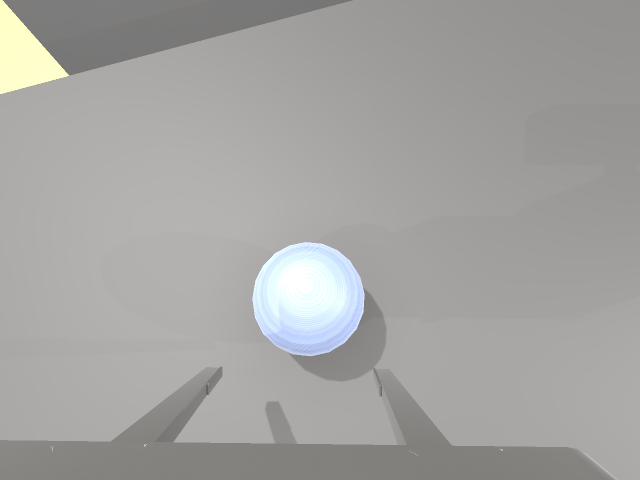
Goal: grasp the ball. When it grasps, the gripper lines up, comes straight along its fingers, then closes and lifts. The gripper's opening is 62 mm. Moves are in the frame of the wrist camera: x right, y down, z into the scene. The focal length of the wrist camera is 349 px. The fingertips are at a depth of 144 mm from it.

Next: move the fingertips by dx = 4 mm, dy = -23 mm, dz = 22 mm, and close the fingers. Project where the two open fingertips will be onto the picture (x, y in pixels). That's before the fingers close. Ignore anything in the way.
(244, 306) and (374, 307)

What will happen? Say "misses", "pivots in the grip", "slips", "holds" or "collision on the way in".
holds

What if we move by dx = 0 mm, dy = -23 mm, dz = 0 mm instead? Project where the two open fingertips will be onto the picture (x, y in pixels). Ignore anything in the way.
(222, 316) and (372, 317)
